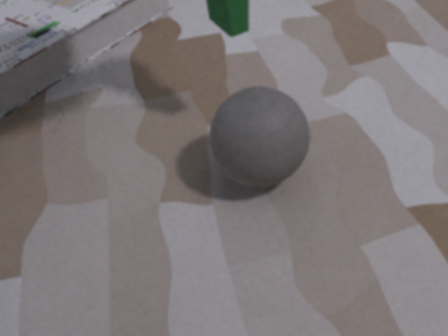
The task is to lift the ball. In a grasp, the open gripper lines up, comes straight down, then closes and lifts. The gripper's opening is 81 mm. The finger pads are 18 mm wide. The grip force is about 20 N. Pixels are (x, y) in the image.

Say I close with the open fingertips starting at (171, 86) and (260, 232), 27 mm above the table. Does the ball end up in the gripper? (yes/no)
no
